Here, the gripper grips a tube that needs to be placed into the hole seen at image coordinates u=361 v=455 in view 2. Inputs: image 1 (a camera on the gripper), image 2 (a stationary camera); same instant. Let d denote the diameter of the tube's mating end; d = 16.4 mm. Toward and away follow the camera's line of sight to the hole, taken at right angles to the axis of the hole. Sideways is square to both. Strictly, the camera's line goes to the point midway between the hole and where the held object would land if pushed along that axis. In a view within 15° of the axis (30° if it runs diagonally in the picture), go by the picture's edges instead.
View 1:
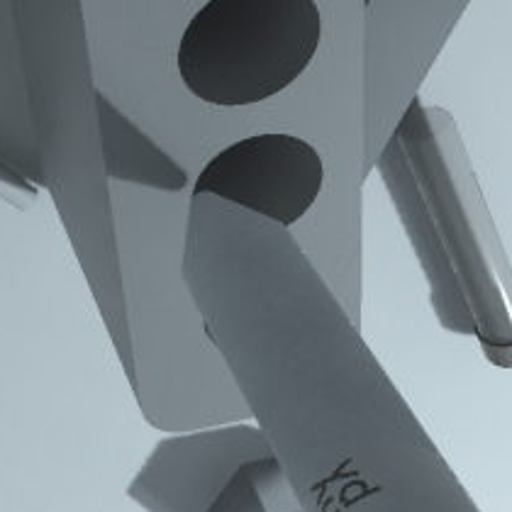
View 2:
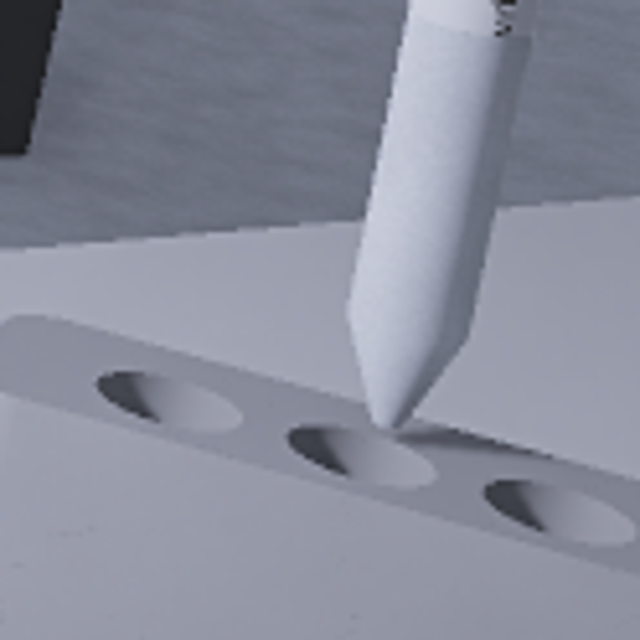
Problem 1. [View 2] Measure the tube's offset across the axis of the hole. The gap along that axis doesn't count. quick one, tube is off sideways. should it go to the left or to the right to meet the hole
to the left
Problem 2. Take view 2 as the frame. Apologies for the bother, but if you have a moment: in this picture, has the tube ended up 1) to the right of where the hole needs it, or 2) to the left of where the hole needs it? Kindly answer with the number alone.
1
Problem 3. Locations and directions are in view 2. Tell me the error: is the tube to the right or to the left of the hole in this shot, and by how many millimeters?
To the right, 2.2 millimeters
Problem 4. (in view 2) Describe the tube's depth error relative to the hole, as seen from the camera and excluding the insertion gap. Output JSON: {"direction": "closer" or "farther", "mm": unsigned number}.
{"direction": "farther", "mm": 9.0}
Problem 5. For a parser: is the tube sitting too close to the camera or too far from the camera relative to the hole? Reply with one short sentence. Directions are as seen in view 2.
It is too far from the camera.
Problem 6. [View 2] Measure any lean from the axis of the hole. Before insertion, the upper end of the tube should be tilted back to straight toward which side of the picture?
Right
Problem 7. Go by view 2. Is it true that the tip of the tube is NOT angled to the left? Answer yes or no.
yes
